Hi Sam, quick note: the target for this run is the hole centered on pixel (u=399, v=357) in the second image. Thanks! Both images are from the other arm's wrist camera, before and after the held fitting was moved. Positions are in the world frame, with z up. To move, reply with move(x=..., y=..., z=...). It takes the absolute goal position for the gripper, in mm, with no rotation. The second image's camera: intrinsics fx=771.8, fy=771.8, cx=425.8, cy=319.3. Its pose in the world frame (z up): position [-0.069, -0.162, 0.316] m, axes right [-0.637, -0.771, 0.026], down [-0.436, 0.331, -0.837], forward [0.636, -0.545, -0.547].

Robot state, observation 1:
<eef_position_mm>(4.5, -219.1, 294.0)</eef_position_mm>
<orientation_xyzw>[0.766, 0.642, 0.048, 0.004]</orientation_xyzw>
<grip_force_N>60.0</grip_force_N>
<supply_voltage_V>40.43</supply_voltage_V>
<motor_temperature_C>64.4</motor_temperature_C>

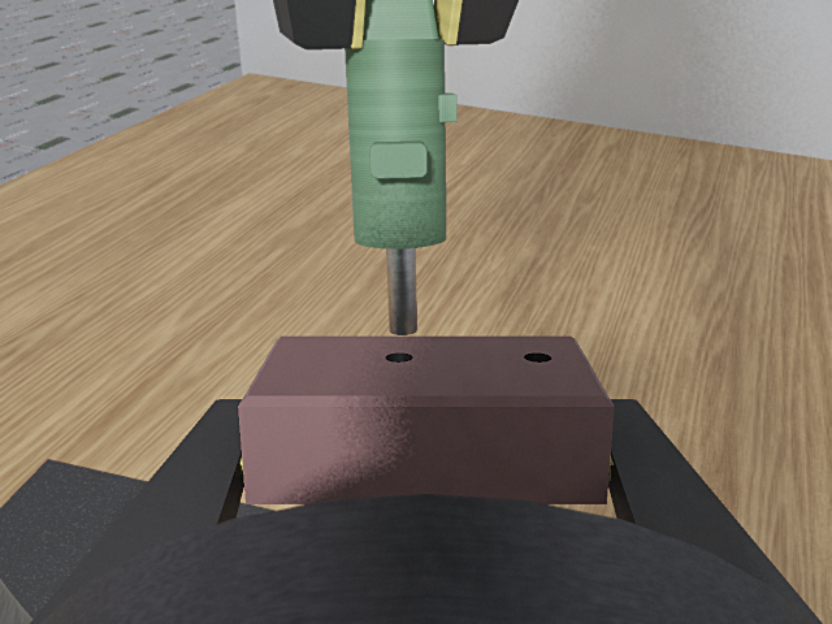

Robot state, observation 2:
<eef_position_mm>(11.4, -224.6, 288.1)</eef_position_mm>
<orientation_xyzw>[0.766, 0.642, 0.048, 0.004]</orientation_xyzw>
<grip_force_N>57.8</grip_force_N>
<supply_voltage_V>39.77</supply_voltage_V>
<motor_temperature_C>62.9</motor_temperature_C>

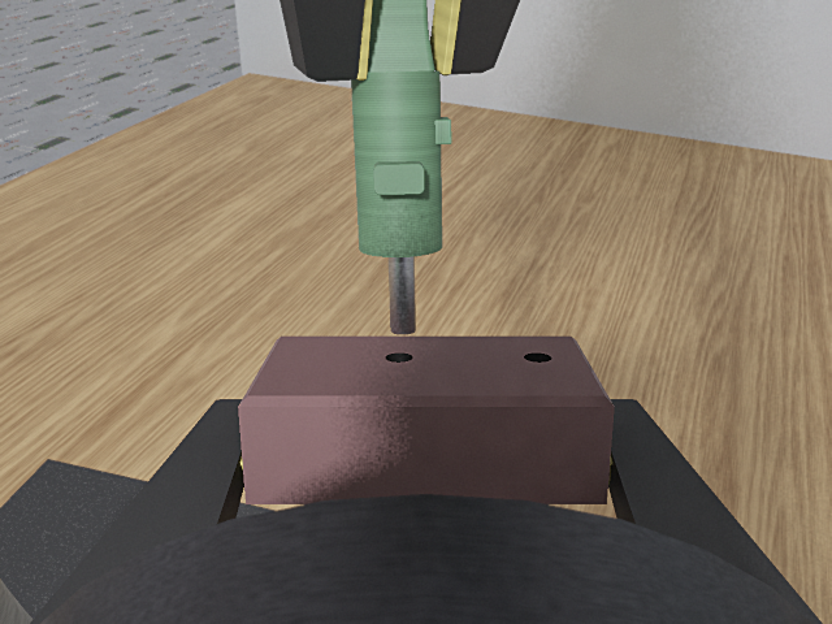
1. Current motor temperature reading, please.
62.9 C
